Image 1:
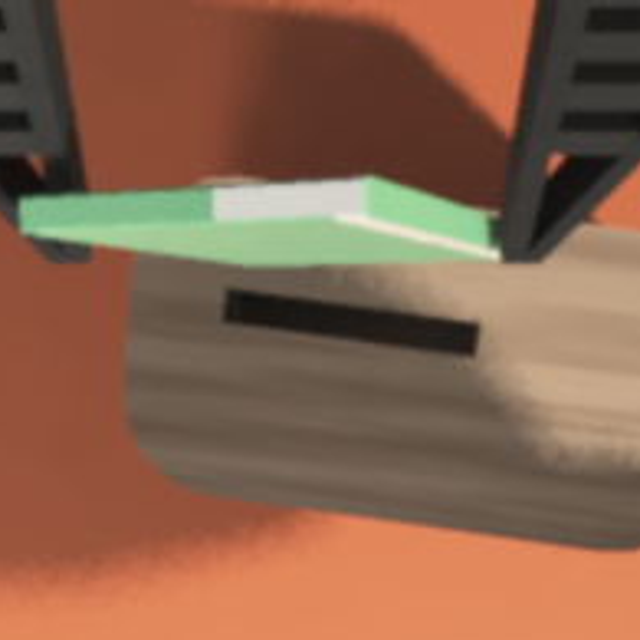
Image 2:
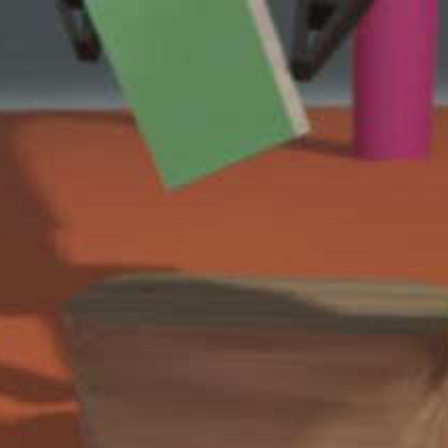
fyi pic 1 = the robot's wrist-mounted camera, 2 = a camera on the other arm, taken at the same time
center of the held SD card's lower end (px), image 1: [384, 248]
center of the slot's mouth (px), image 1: [350, 322]
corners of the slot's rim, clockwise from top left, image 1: [225, 287], [481, 322], [475, 358], [222, 322]
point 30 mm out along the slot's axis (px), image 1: [331, 323]
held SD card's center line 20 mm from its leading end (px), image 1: [273, 225]
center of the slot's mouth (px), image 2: [218, 291]
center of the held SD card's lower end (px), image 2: [238, 162]
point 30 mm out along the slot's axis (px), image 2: [203, 82]
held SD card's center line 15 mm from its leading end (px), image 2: [197, 60]
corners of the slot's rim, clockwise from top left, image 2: [140, 290], [147, 285], [296, 291], [292, 297]
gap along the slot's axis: 18.6 mm
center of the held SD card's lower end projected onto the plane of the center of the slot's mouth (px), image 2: [244, 282]
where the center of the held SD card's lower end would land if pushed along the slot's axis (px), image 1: [389, 259]
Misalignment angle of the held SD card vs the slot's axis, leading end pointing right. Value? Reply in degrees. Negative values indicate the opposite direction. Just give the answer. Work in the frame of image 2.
20
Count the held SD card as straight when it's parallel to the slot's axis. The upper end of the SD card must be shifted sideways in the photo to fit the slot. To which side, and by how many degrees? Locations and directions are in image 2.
Right, 20°
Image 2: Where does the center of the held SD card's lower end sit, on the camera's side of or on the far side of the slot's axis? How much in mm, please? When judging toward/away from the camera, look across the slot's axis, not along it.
5.0 mm to the far side
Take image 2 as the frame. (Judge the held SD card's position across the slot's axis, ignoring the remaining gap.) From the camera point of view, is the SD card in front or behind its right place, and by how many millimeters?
Behind, 5.0 mm
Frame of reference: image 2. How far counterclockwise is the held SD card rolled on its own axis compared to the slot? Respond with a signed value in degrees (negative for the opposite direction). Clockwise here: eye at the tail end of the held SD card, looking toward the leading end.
7
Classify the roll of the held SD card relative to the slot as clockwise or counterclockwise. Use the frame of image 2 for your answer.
counterclockwise
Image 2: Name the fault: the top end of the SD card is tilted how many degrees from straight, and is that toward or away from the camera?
5 degrees away from the camera
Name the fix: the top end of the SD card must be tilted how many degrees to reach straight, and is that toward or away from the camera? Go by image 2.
5 degrees toward the camera
